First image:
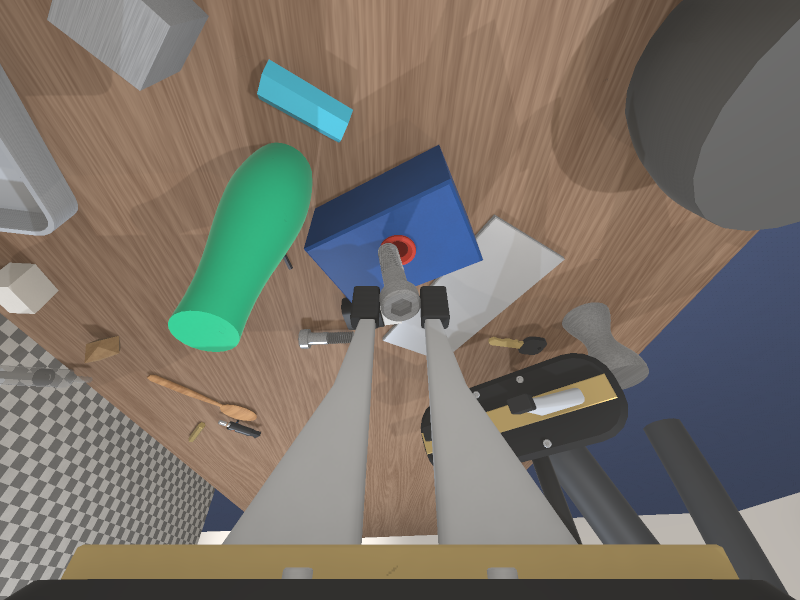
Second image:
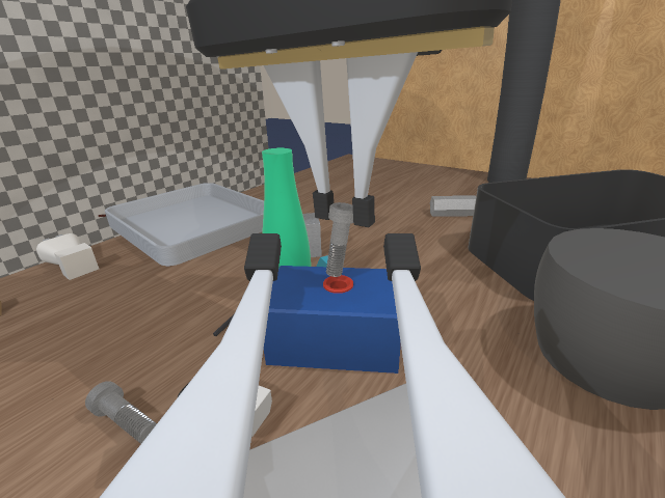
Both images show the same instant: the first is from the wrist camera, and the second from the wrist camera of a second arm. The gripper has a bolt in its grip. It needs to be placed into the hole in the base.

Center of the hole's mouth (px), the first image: (397, 252)
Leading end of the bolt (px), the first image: (387, 251)
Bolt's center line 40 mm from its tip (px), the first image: (400, 304)
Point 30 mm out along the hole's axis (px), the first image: (400, 295)
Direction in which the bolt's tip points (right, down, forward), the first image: [-0.15, -0.62, 0.77]
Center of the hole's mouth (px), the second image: (338, 282)
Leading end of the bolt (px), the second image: (333, 273)
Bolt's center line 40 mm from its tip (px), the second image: (343, 209)
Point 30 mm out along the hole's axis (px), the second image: (337, 236)
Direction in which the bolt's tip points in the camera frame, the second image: [-0.13, 0.90, 0.42]
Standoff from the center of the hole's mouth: 3.4 mm
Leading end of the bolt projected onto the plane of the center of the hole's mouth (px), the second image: (334, 278)
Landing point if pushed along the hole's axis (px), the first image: (387, 247)
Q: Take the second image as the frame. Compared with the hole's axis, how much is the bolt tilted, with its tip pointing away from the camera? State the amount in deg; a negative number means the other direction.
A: -2
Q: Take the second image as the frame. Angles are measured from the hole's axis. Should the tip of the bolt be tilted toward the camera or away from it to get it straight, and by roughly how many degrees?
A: Away from the camera, 2°
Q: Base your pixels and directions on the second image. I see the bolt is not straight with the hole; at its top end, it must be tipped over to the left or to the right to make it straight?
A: It must be tipped to the left.
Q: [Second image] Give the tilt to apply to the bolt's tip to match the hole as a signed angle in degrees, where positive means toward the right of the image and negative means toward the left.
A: +9°
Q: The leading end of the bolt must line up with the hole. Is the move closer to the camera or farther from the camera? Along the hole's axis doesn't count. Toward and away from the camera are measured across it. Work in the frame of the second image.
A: Closer
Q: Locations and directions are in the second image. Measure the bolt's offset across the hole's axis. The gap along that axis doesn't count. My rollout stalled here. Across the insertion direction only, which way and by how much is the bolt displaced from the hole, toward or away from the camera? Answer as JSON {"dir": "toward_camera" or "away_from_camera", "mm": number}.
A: {"dir": "away_from_camera", "mm": 5.1}
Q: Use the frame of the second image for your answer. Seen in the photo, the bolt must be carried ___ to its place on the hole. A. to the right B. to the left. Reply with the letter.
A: A
